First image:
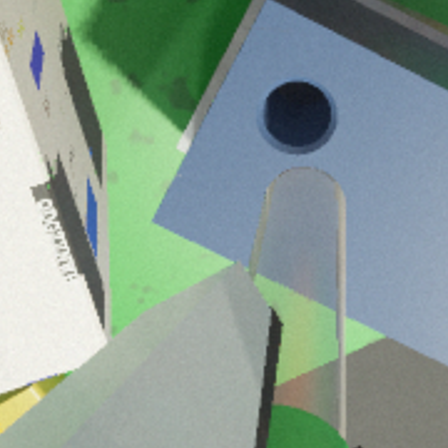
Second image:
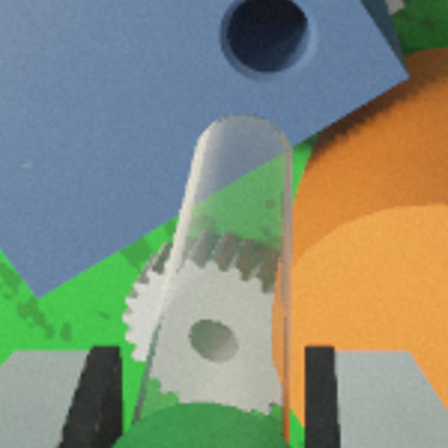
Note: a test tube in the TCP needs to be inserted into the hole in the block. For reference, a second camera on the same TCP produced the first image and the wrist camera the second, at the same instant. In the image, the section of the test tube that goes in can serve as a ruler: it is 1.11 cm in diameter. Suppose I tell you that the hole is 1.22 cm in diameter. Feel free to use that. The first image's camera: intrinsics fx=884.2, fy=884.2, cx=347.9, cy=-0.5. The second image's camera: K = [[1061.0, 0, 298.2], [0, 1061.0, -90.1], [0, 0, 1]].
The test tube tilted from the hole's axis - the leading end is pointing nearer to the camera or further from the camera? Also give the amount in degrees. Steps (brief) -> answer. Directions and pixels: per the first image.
If it were straight, the test tube would be seen about 24° from end-on
It's seen about 24° from end-on
Its tail end leans 24 - 24 = 0°
=> 0 degrees
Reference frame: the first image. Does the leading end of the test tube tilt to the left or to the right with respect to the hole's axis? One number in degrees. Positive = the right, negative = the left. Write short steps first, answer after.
Leading end at [304, 202]
30 mm back along its center line: [290, 323]
If it were straight, that would be at [290, 323]
The difference has a component of 0.0 px to the right
At about 9.84 px/mm, that's 0.0 / 9.84 = 0.0 mm
Its tail end leans asin(0.0 / 30) = 0° that way
=> 0
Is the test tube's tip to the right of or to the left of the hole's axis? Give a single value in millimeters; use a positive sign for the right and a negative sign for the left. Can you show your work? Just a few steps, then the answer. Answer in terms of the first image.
Leading end at [304, 202], hole at [296, 116]
Gap along the axis ≈ 36.9 mm
Pushed straight in, it lands at [315, 116]
Its miss has a component of 18.2 px to the right
Scale that way ≈ 5.69 px/mm
Offset = 18.2 / 5.69 = 3.2 mm
=> 3.2
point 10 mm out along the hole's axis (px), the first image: [293, 135]
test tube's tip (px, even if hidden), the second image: [244, 157]
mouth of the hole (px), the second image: [268, 35]
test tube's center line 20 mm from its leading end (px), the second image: [233, 245]
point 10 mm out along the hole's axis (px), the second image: [266, 57]
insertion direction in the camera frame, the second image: [0.00, -0.18, 0.98]
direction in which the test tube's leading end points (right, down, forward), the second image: [0.00, -0.18, 0.98]
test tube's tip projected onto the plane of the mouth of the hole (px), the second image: [256, 53]
